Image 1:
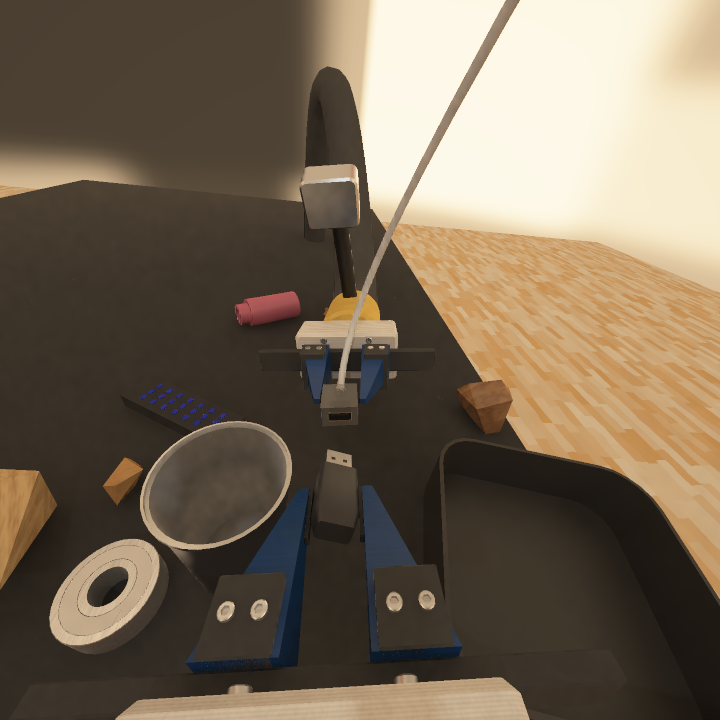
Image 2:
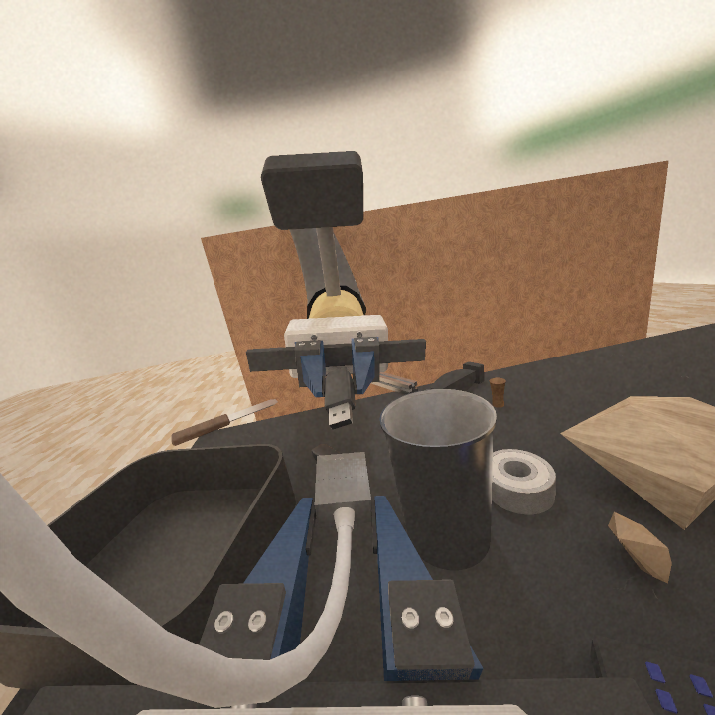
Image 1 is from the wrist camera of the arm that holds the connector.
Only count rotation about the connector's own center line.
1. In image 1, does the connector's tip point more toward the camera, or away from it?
Away
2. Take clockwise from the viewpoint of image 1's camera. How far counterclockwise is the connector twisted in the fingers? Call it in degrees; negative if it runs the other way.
-19
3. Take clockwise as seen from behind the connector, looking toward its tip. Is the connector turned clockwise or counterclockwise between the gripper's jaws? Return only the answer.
Clockwise
